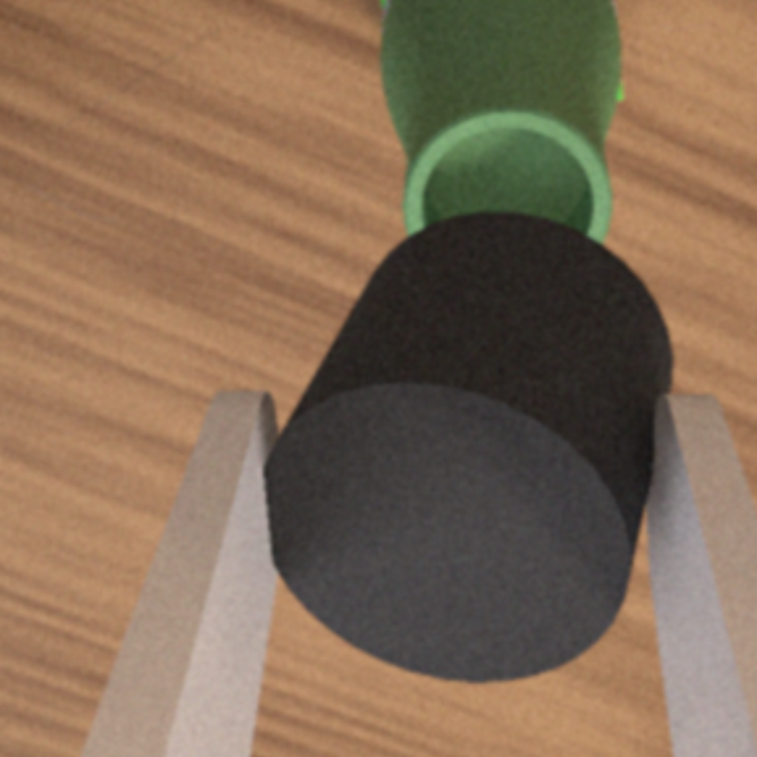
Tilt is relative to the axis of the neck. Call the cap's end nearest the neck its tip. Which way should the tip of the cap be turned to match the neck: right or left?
Left
